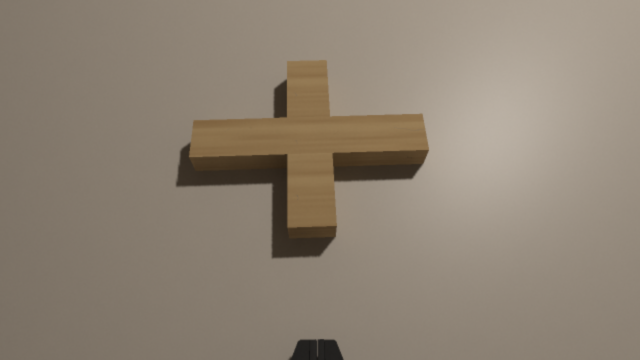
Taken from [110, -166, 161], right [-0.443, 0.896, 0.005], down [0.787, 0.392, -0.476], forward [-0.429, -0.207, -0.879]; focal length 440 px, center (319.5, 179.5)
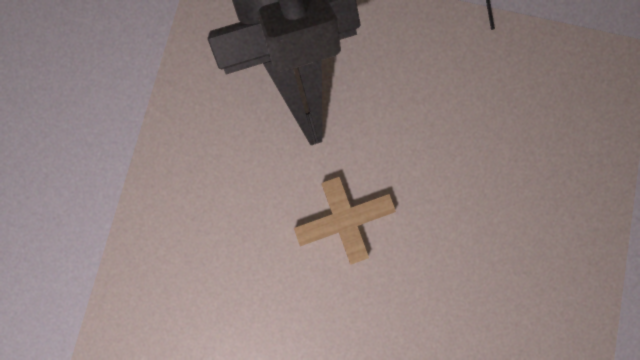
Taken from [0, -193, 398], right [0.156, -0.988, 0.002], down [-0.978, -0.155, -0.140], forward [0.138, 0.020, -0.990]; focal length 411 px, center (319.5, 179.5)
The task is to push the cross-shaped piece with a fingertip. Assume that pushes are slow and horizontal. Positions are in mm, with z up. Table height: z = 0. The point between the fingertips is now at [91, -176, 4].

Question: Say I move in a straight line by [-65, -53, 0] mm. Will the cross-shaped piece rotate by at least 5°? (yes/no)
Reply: yes

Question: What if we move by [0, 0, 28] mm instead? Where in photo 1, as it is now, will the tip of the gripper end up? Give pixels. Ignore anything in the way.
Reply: [316, 328]
